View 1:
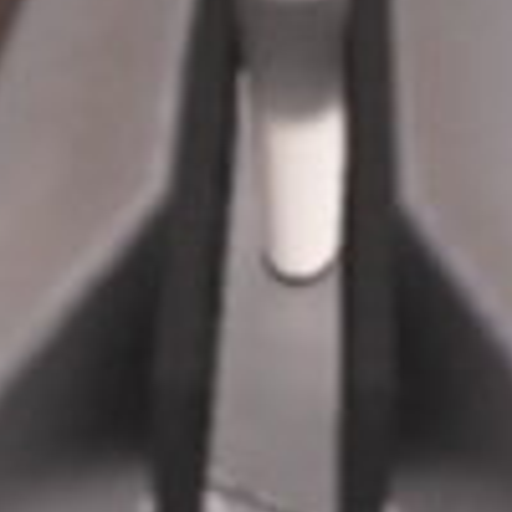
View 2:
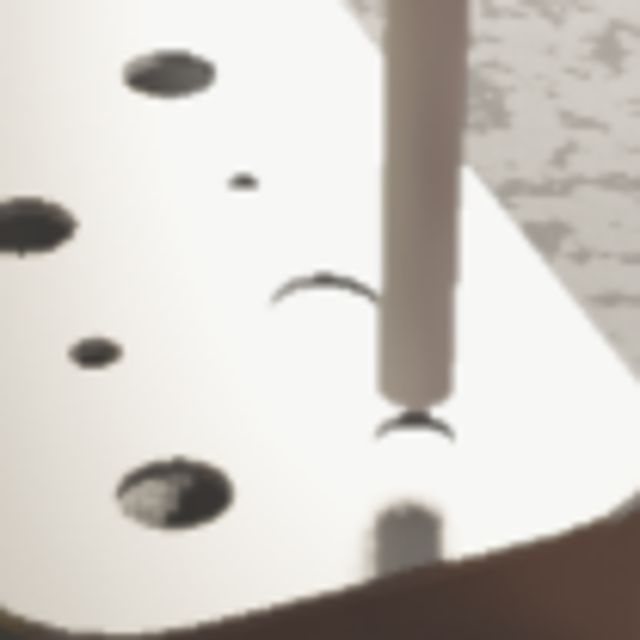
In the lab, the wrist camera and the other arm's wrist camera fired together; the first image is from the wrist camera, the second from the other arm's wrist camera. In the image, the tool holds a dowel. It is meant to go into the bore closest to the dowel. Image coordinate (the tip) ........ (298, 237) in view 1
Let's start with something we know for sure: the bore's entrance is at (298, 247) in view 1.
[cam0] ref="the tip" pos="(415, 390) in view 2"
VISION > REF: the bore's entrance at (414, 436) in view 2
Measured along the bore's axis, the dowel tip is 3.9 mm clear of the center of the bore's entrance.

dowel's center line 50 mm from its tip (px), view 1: (293, 27)
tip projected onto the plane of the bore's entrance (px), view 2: (414, 436)
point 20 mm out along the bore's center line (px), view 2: (421, 189)
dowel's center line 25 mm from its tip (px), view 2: (425, 72)
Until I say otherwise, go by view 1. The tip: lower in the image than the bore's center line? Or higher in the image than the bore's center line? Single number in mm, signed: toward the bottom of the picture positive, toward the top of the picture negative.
0
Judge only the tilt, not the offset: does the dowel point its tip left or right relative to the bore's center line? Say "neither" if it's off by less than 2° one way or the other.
neither
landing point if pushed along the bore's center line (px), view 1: (298, 248)
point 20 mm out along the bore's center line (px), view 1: (298, 185)
